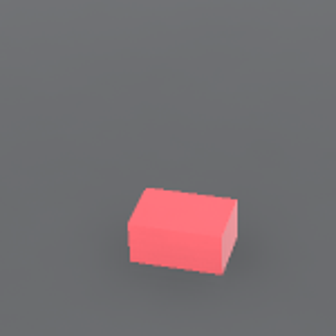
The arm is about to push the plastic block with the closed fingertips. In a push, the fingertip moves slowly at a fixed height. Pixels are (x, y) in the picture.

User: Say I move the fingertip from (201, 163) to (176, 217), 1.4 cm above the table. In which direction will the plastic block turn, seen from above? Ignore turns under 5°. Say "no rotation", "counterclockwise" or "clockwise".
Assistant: counterclockwise
